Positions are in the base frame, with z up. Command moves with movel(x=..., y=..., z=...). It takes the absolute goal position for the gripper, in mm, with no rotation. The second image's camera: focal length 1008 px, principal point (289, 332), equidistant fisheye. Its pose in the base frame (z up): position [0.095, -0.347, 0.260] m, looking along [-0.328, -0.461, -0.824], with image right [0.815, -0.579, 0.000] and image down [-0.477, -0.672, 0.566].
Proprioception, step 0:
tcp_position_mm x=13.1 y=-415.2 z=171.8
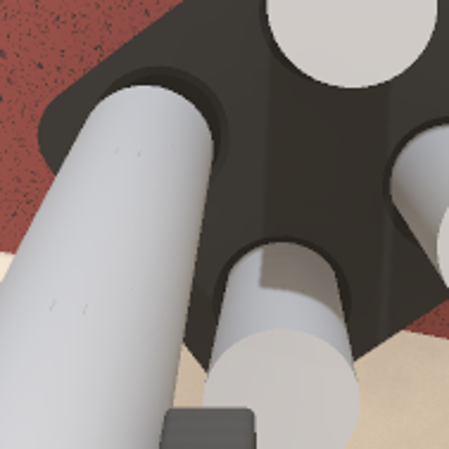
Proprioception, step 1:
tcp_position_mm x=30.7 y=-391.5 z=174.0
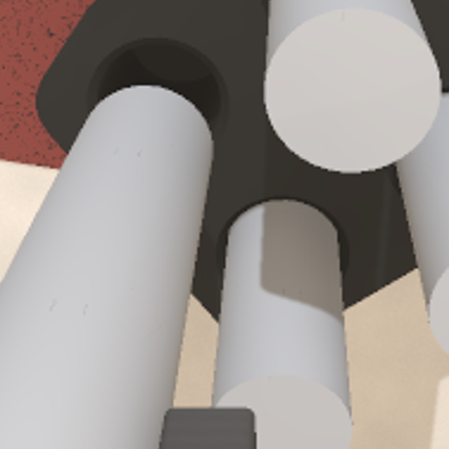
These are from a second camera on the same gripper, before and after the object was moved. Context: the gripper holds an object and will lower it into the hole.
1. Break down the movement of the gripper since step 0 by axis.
x=17.6 y=23.7 z=2.2

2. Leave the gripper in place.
movel(x=30.7, y=-391.5, z=174.0)
